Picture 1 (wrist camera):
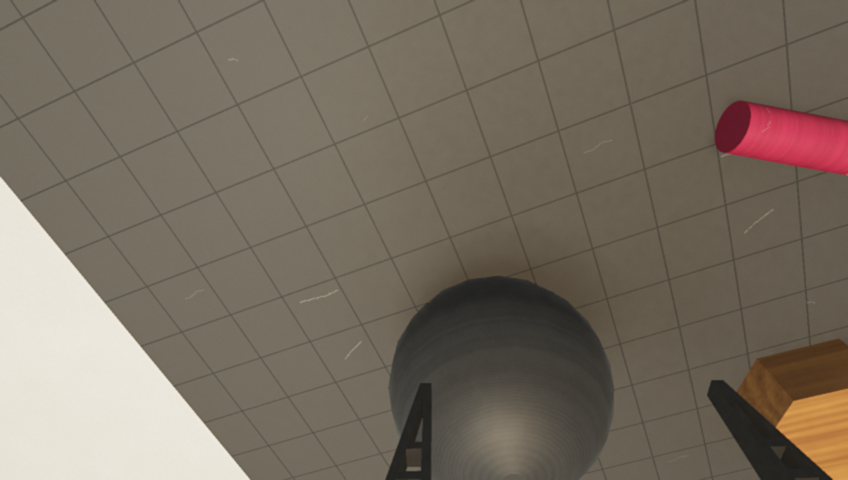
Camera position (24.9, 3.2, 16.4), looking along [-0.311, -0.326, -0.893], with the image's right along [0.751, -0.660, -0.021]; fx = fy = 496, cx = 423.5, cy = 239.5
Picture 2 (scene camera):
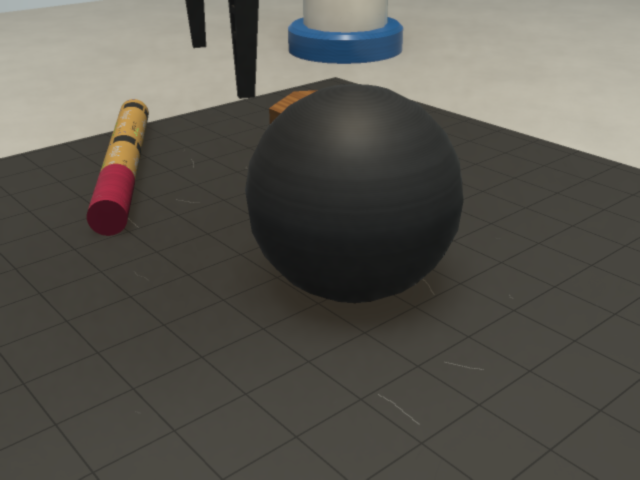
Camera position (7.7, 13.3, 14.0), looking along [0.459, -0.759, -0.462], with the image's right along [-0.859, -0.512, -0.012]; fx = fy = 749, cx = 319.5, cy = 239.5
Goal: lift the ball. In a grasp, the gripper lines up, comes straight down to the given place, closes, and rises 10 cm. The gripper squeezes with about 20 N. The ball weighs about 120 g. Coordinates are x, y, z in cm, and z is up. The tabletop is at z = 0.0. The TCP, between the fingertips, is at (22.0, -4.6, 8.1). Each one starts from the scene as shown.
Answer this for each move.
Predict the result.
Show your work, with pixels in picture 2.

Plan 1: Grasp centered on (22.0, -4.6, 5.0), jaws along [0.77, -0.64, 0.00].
Open fingertips: (207, 134) and (251, 199)
Their height above the table: 5.0 cm
Way in: clear.
Between the pads: nothing. They close 0.5 cm to the side of it.
Answer: The fingers miss it, and close on air.

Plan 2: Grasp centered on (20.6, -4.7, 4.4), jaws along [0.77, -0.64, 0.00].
Open fingertips: (242, 155) and (294, 225)
Their height above the table: 4.4 cm
Way in: clear.
The fingers overlap it by 1.4 cm from their tips.
They meet a corner or a slope.
That's too steep for friction to hold.
Answer: It slips out as the fingers close.
